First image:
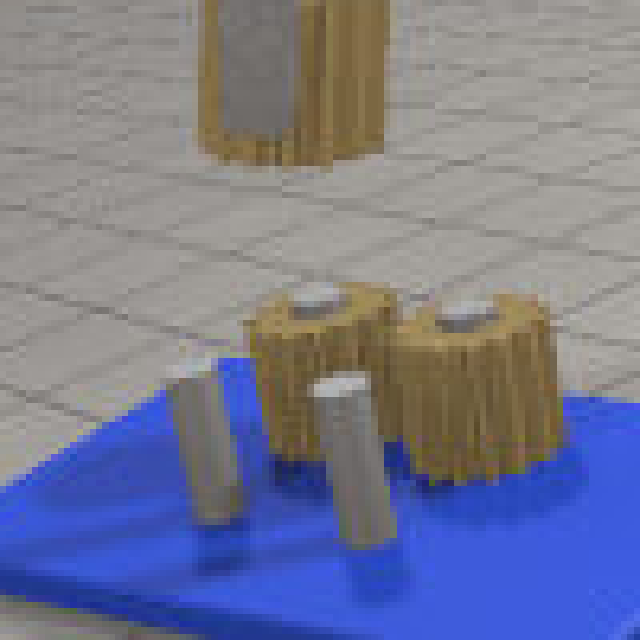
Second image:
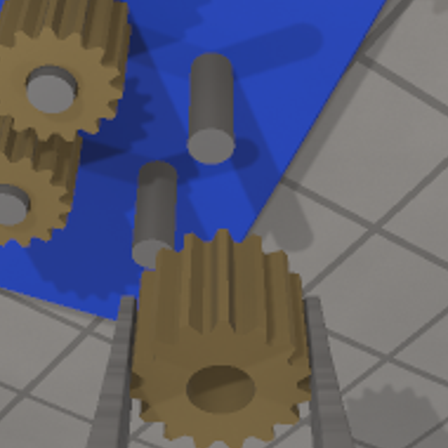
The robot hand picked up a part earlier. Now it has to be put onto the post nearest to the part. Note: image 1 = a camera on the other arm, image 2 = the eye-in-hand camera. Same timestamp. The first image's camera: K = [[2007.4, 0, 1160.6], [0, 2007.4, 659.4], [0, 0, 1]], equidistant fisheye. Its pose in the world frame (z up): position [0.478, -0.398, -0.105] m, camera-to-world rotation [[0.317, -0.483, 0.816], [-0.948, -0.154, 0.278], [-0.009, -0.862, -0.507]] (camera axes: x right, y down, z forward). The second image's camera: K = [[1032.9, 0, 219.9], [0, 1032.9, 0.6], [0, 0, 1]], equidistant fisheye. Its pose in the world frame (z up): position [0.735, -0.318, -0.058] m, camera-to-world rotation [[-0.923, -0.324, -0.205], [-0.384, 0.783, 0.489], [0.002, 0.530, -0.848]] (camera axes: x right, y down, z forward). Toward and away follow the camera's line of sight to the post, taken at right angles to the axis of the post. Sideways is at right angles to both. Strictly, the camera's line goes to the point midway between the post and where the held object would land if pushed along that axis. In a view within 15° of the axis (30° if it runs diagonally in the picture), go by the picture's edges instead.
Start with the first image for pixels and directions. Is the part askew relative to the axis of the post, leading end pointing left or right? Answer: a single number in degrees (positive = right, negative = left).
-9
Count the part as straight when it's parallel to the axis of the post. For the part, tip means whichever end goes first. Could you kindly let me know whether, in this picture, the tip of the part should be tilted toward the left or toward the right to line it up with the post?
The tip should be tilted toward the right.
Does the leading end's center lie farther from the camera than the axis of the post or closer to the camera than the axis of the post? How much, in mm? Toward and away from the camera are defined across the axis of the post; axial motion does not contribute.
Closer, 1.6 mm
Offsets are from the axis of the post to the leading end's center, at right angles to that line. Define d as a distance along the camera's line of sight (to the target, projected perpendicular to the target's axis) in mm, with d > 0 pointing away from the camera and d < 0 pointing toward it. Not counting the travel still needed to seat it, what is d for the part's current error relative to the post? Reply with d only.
-1.6
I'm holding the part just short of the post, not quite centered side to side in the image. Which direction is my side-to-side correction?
Rightward.
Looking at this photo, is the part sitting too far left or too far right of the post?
It's sitting too far left.
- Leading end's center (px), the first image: [292, 142]
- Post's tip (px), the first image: [339, 384]
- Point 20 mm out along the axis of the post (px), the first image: [317, 258]
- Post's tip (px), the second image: [211, 146]
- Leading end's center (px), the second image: [220, 295]
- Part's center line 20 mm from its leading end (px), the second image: [220, 377]
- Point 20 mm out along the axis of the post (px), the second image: [210, 218]
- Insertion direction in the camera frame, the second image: [0.00, -0.53, 0.85]
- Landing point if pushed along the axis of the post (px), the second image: [220, 147]
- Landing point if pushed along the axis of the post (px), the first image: [334, 389]
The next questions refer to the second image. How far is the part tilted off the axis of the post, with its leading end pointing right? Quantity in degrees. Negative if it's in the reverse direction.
0
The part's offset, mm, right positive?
1.8 mm
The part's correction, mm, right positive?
-1.8 mm
